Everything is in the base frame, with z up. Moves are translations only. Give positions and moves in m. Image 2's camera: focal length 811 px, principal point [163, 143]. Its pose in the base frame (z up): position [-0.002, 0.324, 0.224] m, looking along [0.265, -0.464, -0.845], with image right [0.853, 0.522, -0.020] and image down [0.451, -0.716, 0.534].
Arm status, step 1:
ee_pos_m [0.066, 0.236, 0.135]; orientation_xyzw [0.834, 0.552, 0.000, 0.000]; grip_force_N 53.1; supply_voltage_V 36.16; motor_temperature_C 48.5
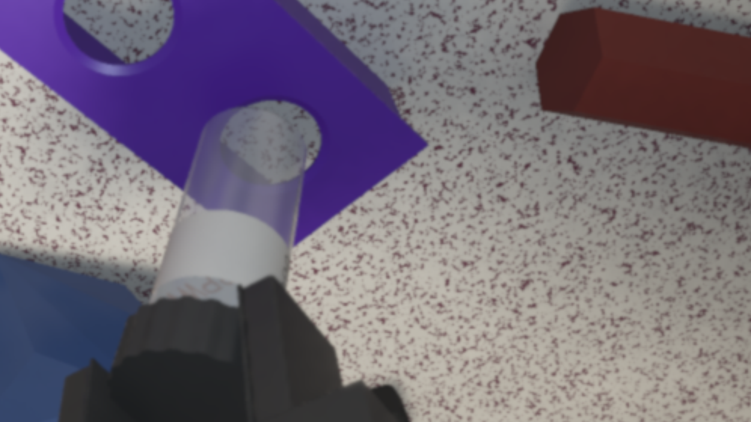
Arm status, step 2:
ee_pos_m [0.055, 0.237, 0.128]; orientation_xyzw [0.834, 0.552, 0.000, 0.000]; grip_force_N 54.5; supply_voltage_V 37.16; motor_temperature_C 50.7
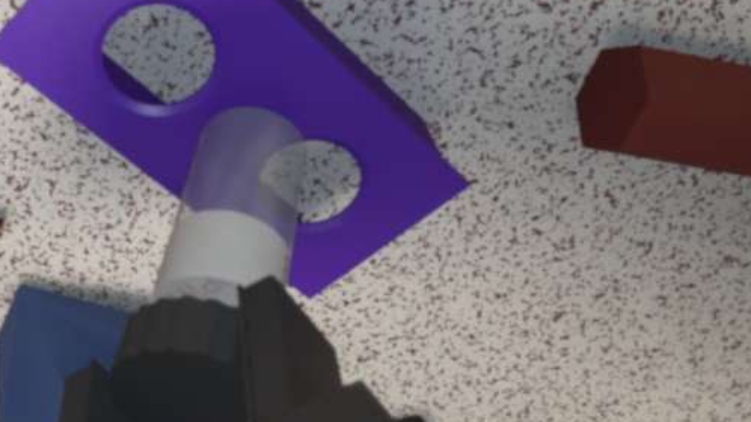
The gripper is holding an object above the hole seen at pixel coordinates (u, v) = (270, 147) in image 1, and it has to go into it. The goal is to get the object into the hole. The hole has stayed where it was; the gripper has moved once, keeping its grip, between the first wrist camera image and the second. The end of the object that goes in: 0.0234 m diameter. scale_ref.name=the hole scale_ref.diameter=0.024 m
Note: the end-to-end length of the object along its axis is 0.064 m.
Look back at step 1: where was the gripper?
[0.066, 0.236, 0.135]
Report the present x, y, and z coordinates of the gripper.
[0.055, 0.237, 0.128]
